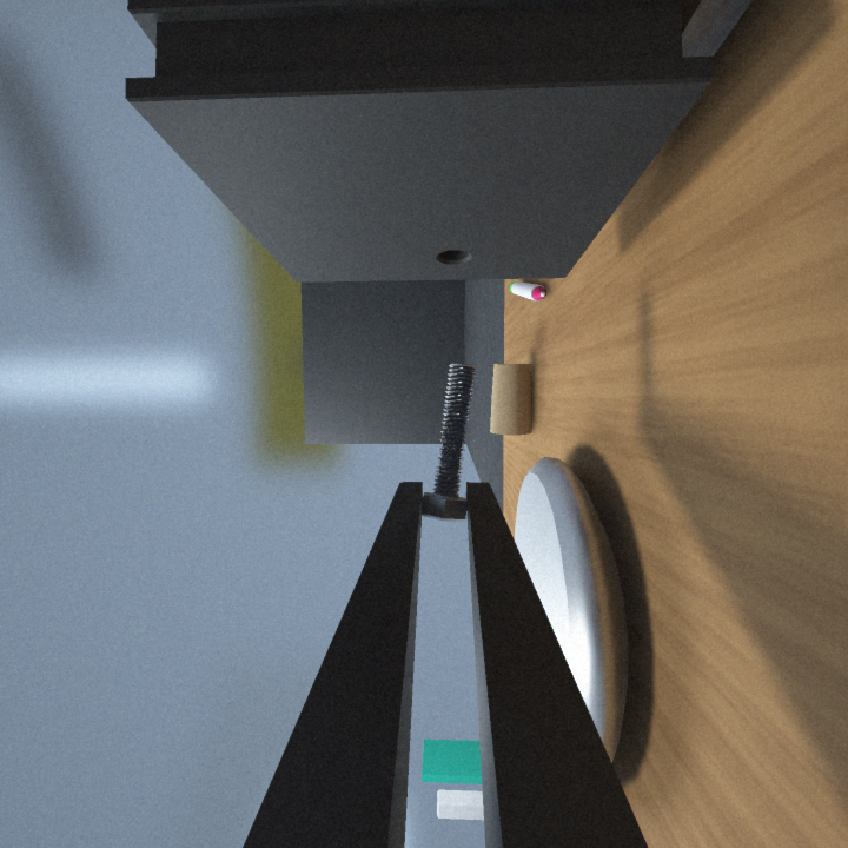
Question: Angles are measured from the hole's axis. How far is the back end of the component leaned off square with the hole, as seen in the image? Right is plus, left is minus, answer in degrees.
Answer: -7.7°
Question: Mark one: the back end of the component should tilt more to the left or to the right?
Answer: right
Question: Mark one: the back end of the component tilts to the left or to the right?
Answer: left
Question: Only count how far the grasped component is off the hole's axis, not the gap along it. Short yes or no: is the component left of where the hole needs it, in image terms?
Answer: No
